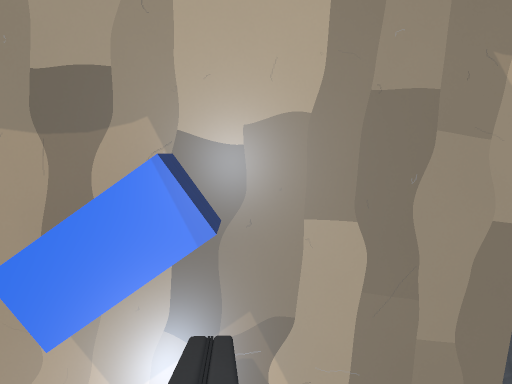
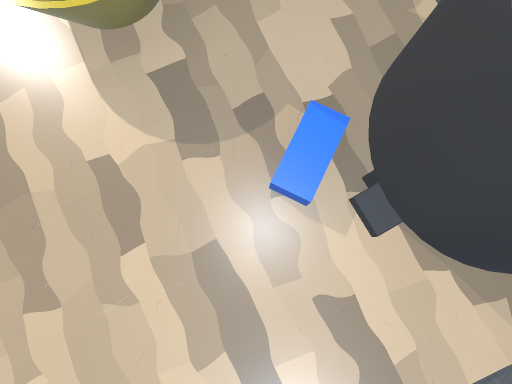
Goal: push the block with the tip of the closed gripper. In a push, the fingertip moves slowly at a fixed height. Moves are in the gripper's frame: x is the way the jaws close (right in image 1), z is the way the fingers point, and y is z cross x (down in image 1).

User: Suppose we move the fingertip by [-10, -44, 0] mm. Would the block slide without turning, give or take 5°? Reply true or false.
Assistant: false

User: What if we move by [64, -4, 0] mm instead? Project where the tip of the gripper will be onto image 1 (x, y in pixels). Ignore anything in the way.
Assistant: [436, 353]
